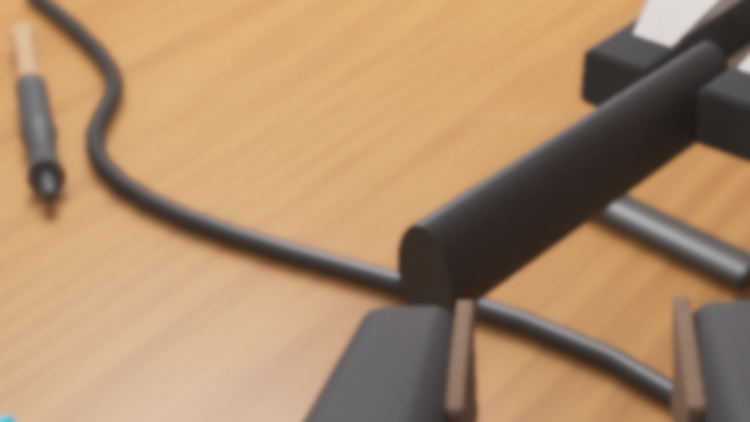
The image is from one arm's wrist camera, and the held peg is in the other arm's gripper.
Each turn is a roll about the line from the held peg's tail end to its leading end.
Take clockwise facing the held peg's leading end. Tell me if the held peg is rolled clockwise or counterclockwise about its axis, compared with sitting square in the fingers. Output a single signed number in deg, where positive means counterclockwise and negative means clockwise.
12
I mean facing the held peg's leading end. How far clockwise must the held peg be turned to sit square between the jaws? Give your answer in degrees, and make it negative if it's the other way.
12
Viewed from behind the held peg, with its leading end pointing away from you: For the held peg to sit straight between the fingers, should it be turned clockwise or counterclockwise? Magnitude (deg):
Counterclockwise, 12 degrees
